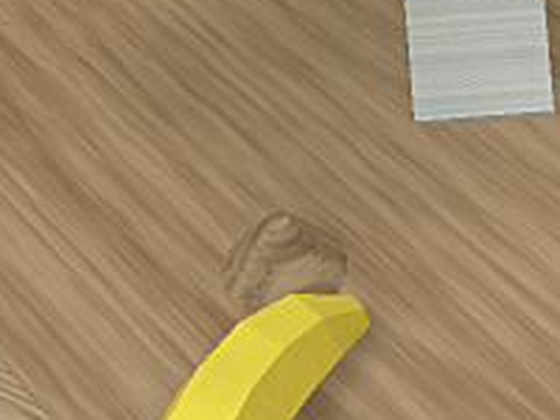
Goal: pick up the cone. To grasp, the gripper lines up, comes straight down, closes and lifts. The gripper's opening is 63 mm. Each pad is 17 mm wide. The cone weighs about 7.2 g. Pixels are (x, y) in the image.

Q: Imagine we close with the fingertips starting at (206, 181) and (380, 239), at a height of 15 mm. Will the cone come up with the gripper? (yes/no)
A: no
